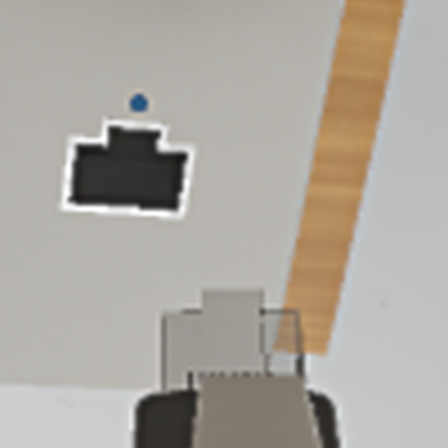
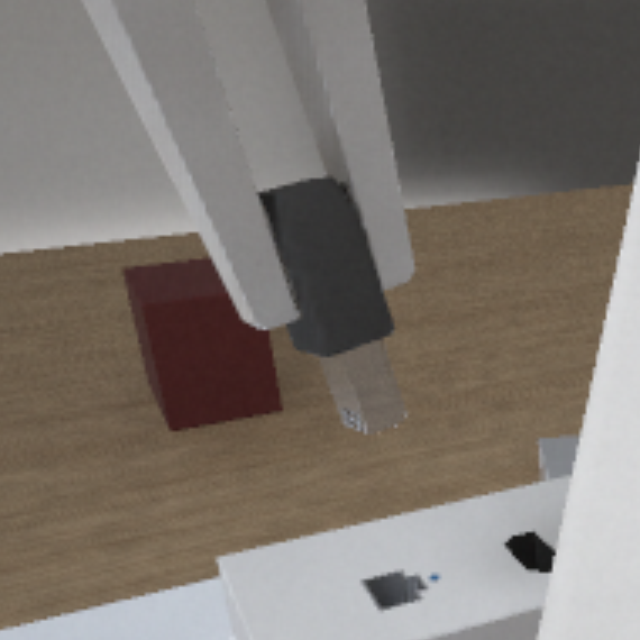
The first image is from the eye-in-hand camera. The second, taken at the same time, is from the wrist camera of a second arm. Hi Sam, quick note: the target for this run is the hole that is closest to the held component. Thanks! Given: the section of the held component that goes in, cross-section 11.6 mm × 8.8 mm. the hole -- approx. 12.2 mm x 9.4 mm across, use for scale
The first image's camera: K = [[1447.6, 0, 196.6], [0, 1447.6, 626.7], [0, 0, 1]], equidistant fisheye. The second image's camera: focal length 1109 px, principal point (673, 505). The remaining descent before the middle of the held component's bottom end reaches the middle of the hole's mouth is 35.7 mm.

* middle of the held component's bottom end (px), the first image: (230, 339)
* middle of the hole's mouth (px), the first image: (127, 177)
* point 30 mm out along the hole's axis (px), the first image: (163, 303)
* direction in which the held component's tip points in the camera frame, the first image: [0.00, -0.74, 0.67]
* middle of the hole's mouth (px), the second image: (391, 590)
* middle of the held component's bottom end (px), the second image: (373, 424)
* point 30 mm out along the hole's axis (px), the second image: (370, 444)
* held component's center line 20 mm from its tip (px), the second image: (335, 313)
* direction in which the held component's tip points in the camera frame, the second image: [0.21, 0.89, 0.40]
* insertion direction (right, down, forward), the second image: [0.01, 0.90, 0.43]
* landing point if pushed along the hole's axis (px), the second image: (398, 602)
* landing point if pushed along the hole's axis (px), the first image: (174, 182)
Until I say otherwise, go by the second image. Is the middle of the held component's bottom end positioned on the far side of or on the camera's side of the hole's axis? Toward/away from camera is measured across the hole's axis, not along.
camera's side
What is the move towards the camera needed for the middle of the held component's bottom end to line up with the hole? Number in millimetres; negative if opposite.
-5
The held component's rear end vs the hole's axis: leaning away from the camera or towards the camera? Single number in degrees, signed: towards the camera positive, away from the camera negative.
-5
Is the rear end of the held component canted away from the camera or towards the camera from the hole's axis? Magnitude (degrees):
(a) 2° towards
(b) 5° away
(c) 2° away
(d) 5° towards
b
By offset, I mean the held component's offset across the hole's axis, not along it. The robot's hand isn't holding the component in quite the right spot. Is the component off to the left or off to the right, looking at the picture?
It's off to the right.
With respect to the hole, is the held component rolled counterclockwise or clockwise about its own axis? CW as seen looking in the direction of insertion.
counterclockwise
